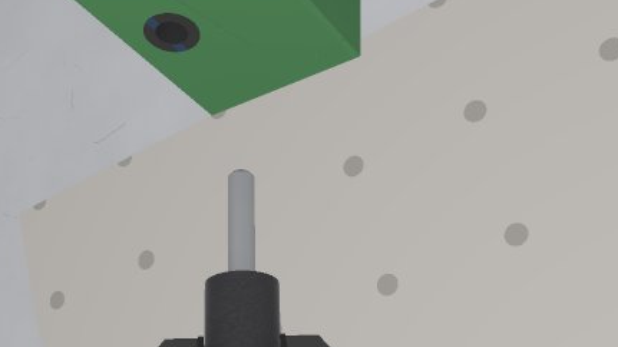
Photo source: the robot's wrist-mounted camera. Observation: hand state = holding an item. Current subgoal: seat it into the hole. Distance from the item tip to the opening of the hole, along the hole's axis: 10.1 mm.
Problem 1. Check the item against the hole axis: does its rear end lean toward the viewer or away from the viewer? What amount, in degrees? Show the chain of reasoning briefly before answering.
Tip at (241, 173)
20 mm back along its center line: (242, 297)
If it were straight, that would be at (233, 291)
The difference has a component of 5.1 px away from the viewer
At about 2.98 px/mm, that's 5.1 / 2.98 = 1.7 mm
Its rear end leans asin(1.7 / 20) = 5° that way, so its tip points toward the viewer
Final answer: away, 5°
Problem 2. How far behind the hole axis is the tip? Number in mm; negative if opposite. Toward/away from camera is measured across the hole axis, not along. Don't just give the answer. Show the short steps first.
Tip at (241, 173), hole at (171, 32)
Gap along the axis ≈ 10.1 mm
Pushed straight in, it lands at (244, 118)
Its miss has a component of 77.3 px away from the viewer
Scale that way ≈ 4.3 px/mm
Offset = 77.3 / 4.3 = 18.0 mm
Final answer: 18.0
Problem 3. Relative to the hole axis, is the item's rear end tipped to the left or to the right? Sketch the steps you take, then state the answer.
Tip at (241, 173)
20 mm back along its center line: (242, 297)
If it were straight, that would be at (233, 291)
The difference has a component of 9.7 px to the right
At about 6.89 px/mm, that's 9.7 / 6.89 = 1.4 mm
Its rear end leans asin(1.4 / 20) = 4° that way, so its tip points to the left
Final answer: right
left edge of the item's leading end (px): (231, 173)
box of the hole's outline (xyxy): [155, 21, 188, 44]
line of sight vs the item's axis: 63°
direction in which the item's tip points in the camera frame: [-0.01, -0.95, 0.31]
